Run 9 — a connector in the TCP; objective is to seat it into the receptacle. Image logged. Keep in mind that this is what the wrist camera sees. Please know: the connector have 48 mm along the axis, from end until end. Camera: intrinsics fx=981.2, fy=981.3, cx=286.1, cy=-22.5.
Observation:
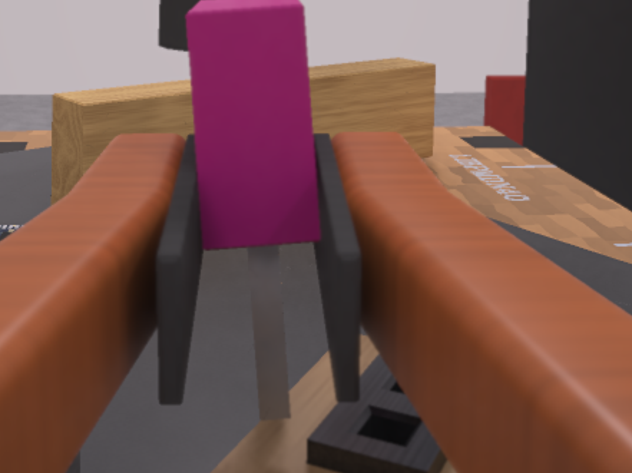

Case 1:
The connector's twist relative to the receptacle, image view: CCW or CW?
CCW

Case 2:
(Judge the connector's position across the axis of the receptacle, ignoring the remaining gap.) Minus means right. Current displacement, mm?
15.9 mm

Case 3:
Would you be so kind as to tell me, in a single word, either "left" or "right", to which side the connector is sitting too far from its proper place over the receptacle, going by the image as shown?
left

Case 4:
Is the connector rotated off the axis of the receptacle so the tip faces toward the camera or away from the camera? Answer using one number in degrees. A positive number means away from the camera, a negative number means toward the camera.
-1.4

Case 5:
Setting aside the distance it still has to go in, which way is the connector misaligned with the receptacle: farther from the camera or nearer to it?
Nearer

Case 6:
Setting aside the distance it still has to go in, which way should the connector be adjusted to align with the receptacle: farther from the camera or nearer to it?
Farther

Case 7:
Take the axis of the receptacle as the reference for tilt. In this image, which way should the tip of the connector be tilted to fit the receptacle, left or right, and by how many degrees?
Left, 5.6 degrees

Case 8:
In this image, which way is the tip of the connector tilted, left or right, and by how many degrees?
Right, 5.6 degrees
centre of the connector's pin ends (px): (274, 389)
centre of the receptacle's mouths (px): (402, 403)
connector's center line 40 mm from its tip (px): (251, 68)
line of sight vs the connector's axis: 65.4 deg
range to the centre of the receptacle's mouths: 13.5 cm
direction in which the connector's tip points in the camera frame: [0.07, 1.00, 0.03]
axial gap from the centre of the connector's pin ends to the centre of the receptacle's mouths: 2.1 mm
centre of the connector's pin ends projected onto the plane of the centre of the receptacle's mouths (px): (273, 405)
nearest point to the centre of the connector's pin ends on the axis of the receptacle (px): (402, 386)
